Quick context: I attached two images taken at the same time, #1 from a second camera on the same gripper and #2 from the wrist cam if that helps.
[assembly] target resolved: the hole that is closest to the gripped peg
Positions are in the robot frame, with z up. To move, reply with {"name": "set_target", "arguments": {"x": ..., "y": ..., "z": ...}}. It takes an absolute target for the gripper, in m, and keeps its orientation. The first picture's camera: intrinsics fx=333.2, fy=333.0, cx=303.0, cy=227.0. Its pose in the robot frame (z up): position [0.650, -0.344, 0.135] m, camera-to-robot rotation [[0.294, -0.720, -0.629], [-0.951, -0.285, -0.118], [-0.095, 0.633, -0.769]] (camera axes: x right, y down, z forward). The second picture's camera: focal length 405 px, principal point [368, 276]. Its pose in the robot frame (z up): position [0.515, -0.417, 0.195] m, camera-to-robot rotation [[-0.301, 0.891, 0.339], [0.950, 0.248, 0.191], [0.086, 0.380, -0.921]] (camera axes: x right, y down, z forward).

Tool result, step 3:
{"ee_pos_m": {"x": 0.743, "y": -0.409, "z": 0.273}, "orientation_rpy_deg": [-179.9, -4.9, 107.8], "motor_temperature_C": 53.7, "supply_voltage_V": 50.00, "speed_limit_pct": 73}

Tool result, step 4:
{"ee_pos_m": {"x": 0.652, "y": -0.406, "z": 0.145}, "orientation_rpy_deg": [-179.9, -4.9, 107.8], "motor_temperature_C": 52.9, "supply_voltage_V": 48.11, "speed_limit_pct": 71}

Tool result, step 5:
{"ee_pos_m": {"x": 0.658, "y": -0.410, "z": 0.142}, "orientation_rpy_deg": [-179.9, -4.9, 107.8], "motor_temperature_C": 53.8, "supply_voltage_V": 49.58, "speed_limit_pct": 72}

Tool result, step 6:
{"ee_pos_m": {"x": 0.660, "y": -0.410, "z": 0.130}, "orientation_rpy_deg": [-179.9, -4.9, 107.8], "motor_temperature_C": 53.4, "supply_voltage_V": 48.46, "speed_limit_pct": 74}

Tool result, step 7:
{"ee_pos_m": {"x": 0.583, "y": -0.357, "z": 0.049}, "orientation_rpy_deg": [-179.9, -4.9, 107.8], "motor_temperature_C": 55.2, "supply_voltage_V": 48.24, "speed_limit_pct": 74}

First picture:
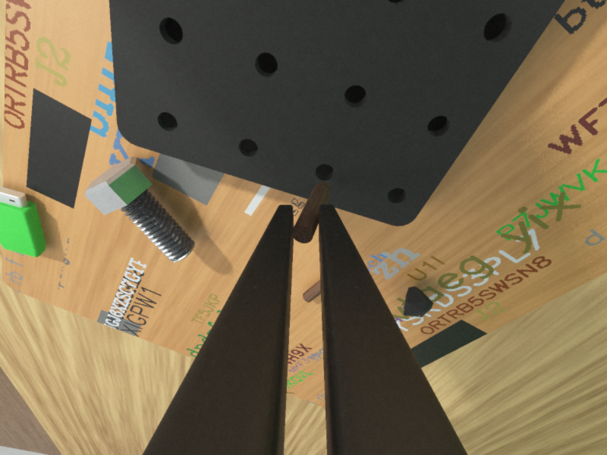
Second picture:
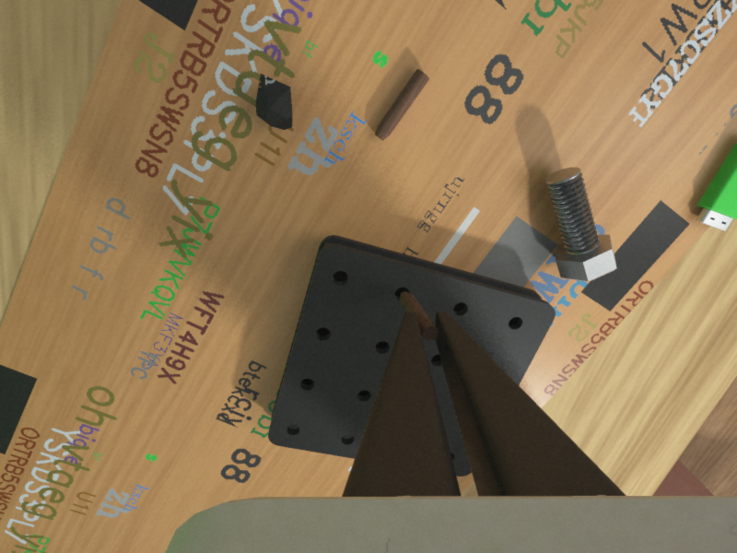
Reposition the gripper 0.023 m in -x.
{"name": "set_target", "arguments": {"x": 0.560, "y": -0.357, "z": 0.049}}

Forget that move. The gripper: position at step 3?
{"x": 0.743, "y": -0.409, "z": 0.273}
